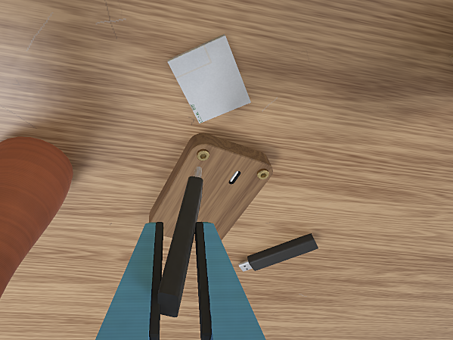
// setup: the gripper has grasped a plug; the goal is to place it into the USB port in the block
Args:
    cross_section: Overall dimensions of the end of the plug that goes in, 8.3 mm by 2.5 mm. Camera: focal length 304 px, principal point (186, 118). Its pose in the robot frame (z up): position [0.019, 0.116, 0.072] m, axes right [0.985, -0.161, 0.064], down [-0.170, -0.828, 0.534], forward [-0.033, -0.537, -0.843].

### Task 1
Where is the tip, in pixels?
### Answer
(198, 174)

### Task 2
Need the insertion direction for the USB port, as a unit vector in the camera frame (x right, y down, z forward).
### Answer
[-0.06, -0.53, 0.84]

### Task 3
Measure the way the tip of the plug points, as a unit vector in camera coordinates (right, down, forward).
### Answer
[0.19, -0.51, 0.84]

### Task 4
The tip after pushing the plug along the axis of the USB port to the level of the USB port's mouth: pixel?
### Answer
(194, 146)

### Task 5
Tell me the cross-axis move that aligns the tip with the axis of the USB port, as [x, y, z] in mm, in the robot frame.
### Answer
[15.9, -22.5, 0.0]

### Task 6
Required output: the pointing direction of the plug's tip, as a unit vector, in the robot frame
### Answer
[0.24, -0.05, -0.97]

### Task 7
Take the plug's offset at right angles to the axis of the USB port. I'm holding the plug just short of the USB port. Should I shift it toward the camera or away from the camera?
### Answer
I should shift it away from the camera.

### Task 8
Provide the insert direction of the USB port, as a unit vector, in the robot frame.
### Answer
[0.00, 0.00, -1.00]

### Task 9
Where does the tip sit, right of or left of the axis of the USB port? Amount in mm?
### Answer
left, 14.7 mm

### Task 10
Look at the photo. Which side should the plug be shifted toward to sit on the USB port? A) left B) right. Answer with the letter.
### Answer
B

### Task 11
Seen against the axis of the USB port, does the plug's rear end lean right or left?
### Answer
left

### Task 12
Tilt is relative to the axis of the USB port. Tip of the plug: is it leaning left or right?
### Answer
Right.

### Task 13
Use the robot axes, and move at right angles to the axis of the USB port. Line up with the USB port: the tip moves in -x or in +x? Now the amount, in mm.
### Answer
+x, 15.9 mm

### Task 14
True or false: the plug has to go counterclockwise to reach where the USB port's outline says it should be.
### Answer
False.

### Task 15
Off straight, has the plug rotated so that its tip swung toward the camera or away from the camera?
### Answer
Away from the camera

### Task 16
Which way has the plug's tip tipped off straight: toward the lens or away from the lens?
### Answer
Away from the lens, by 4°.
